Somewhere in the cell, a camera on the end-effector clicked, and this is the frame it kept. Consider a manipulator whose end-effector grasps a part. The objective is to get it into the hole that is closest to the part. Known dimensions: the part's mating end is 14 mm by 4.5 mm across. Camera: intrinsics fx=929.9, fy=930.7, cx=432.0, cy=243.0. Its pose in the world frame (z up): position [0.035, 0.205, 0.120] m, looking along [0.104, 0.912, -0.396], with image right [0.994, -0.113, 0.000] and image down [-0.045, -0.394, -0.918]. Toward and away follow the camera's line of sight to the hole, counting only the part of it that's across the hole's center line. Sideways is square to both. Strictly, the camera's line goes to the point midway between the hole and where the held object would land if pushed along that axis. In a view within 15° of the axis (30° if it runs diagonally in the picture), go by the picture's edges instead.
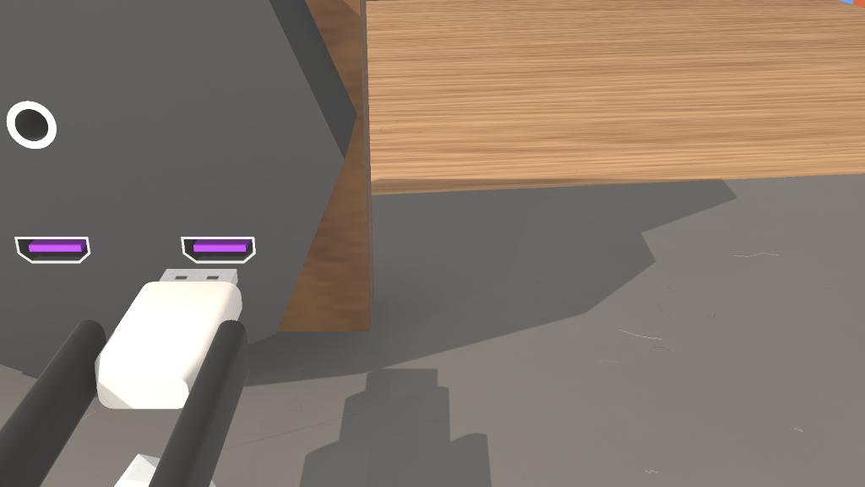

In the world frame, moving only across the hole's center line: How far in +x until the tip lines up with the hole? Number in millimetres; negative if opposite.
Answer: 0
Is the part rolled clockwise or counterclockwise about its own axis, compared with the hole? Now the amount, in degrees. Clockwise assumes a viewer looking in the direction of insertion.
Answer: 0°
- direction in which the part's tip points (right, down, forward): [0.00, -0.40, 0.92]
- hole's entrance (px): [218, 249]
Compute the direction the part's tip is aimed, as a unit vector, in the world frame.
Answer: [0.11, 0.99, 0.00]
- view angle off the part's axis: 29°
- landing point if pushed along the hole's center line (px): [218, 249]
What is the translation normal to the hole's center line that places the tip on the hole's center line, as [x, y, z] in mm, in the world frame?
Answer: [0.2, 0.0, 0.0]
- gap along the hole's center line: 14 mm
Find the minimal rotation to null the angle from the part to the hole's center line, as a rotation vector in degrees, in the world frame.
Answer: [0, 0, 0]
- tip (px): [203, 278]
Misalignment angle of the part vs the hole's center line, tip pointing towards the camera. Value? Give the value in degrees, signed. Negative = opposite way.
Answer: 0
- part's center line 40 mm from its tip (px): [146, 385]
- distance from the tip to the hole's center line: 0 mm
